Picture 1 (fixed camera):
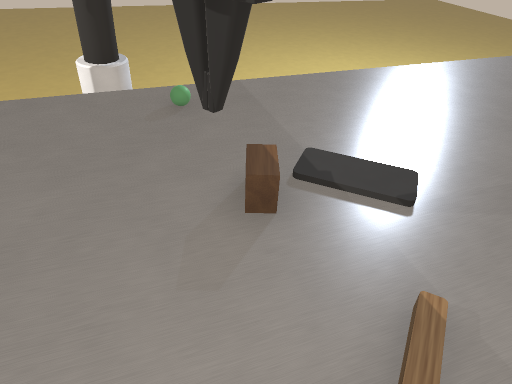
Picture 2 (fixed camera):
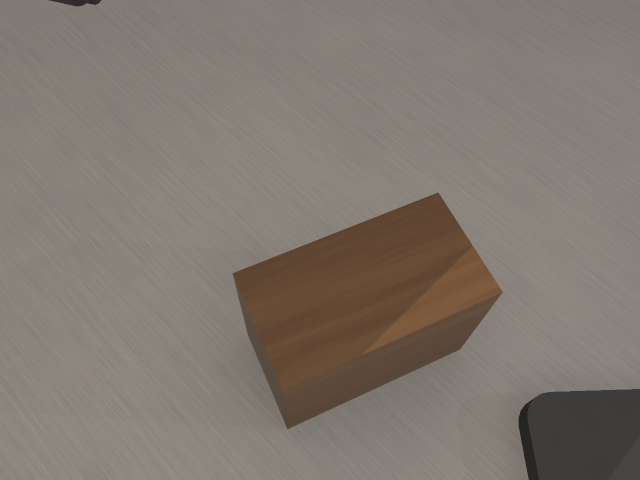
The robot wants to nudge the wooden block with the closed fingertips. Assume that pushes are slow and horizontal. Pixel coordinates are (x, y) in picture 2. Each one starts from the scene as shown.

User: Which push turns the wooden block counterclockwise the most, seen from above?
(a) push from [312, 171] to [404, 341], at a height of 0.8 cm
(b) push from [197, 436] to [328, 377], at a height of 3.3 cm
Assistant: (b)
